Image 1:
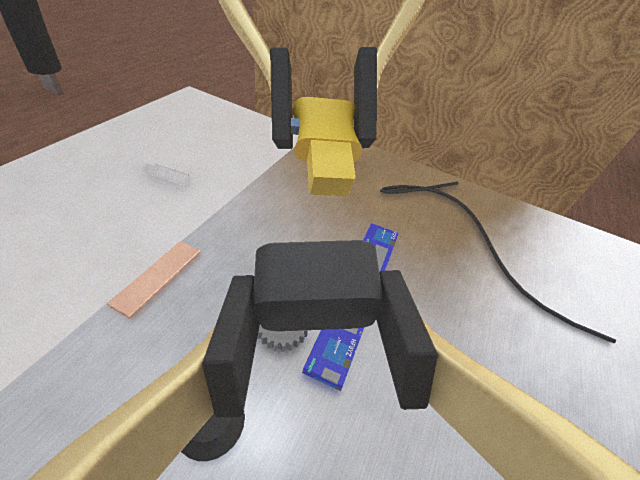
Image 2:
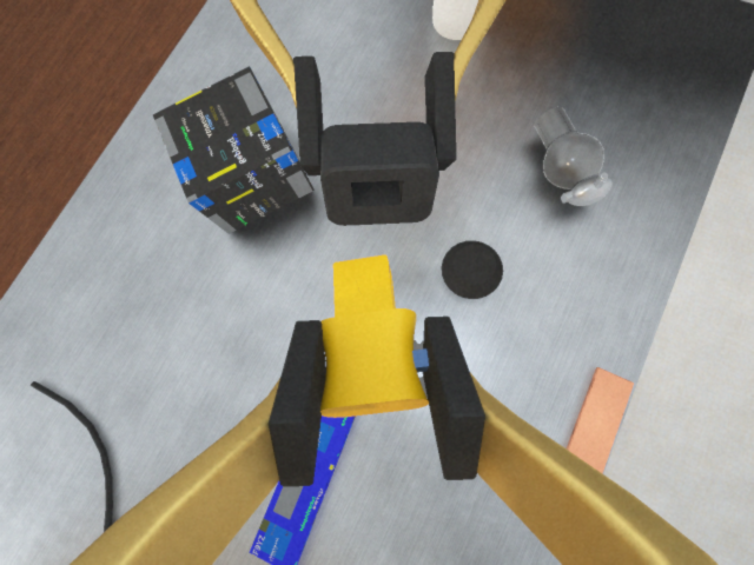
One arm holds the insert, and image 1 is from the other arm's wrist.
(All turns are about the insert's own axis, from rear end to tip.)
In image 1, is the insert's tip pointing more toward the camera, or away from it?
toward
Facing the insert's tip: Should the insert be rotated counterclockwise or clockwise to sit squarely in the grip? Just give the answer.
counterclockwise
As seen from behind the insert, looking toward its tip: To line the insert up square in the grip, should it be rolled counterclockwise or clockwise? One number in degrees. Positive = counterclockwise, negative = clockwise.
-9
